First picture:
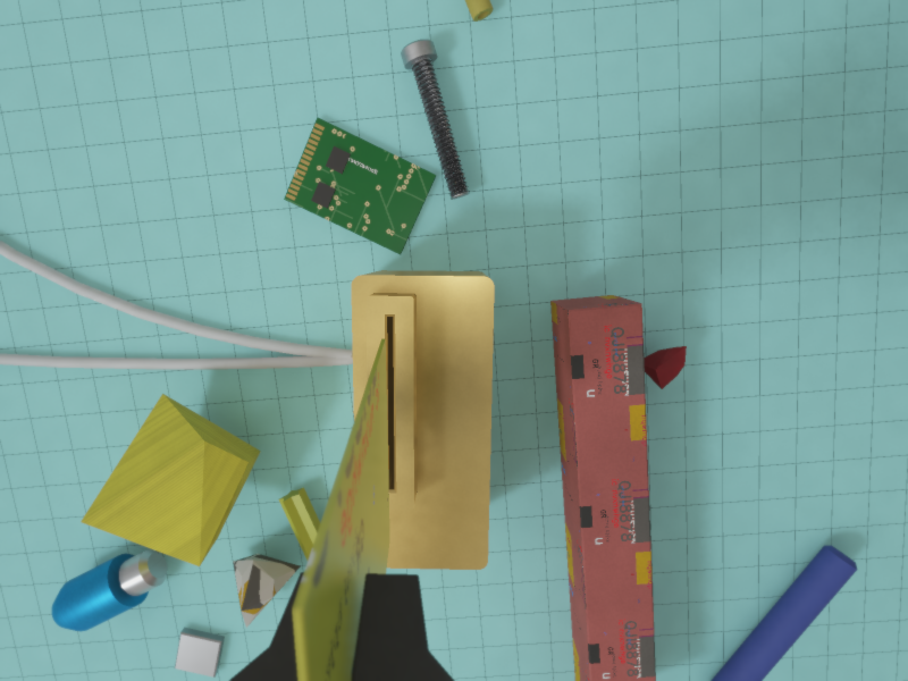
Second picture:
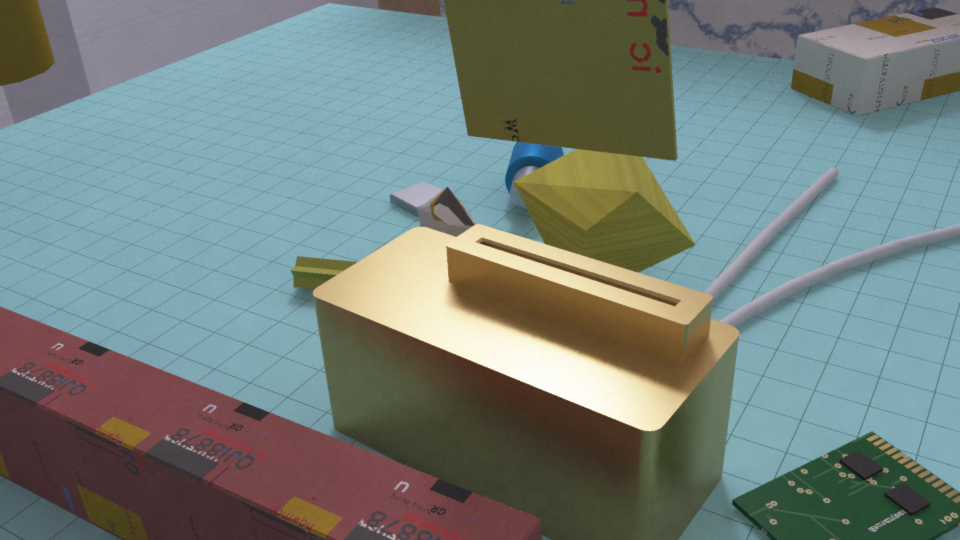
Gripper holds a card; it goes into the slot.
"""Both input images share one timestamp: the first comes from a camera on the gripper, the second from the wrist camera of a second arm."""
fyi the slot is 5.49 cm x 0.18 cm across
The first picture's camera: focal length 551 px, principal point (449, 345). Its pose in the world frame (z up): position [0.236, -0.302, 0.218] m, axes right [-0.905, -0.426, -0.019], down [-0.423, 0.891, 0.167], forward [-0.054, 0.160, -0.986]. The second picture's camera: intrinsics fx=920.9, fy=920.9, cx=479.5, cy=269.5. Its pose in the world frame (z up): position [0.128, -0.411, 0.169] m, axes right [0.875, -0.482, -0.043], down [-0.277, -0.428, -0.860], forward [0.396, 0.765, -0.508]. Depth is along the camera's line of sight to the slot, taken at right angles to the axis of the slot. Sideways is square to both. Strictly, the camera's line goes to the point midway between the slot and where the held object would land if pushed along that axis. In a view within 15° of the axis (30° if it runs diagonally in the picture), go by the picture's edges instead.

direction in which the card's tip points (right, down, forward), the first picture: [-0.03, -0.27, 0.96]
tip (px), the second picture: (564, 147)
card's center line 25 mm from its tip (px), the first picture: (376, 499)
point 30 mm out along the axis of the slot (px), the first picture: (375, 439)
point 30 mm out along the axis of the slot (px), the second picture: (572, 154)
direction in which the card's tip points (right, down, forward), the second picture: [0.16, 0.86, 0.48]
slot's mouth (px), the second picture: (571, 269)
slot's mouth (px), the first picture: (390, 406)
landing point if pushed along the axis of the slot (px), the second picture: (564, 274)
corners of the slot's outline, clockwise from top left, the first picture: (386, 318), (392, 318), (394, 489), (388, 489)
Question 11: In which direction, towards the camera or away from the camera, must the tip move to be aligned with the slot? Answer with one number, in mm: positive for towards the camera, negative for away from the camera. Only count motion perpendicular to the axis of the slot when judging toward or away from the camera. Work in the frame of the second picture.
-2.4
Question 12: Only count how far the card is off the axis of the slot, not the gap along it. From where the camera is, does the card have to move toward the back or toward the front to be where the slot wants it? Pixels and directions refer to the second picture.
back
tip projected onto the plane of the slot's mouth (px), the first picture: (400, 407)
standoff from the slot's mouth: 32.9 mm
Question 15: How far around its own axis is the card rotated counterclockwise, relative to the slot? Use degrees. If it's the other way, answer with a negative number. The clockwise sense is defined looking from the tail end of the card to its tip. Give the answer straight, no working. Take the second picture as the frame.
0
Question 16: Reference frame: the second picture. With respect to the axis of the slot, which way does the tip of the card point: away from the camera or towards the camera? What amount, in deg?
1° towards
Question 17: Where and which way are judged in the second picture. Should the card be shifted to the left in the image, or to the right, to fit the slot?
It should be shifted to the right.
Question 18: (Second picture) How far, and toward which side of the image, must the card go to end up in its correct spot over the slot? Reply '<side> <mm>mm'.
right 1.7mm
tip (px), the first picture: (386, 444)
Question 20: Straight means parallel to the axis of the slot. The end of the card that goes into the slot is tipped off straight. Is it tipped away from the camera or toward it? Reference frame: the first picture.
toward
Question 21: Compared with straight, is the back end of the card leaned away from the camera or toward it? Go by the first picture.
Away from the camera
